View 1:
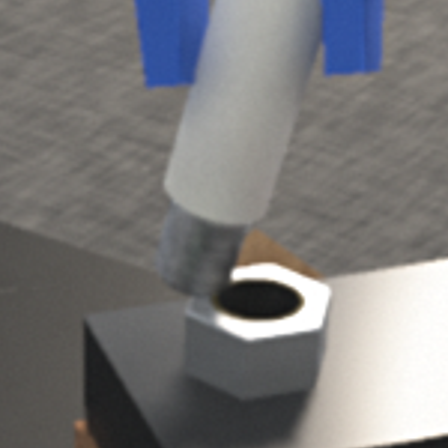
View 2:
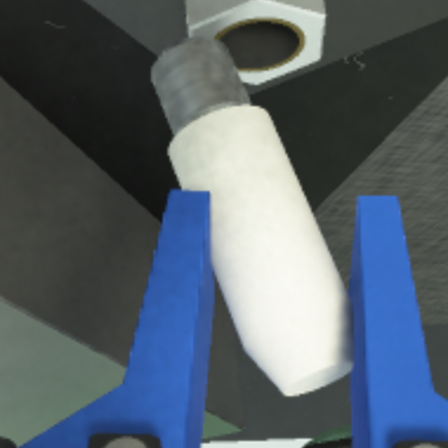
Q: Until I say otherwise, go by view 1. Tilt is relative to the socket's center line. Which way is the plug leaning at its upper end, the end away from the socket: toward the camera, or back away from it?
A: Toward the camera
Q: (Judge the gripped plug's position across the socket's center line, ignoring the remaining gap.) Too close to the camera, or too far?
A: Too far.
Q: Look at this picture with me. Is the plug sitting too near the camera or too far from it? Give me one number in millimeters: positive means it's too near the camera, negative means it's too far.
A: -2.8 mm
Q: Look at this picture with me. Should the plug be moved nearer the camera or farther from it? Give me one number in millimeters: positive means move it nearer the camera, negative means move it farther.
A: +2.8 mm
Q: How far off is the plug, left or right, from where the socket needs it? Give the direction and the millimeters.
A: 10.0 mm left
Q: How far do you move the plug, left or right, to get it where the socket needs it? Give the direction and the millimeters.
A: 10.0 mm right
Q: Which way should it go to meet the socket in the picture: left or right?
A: Right
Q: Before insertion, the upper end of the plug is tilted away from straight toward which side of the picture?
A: Right
